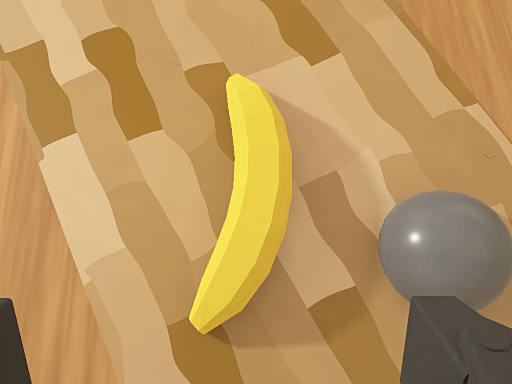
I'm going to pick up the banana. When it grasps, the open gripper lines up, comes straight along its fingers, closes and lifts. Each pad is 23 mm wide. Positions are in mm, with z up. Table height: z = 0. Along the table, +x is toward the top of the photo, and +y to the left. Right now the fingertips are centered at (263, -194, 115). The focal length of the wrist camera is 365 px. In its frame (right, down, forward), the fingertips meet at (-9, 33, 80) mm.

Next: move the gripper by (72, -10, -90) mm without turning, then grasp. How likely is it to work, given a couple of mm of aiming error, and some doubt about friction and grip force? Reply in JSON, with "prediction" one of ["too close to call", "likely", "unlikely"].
{"prediction": "too close to call"}
